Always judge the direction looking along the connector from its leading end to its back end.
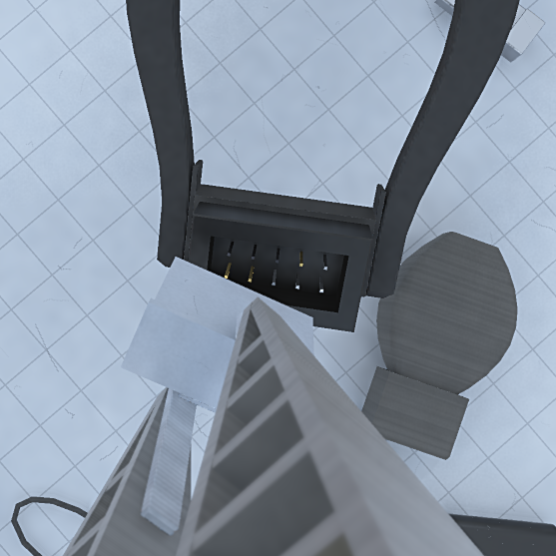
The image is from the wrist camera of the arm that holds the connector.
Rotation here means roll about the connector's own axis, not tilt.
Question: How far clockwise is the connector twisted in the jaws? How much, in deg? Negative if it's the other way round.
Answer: +18
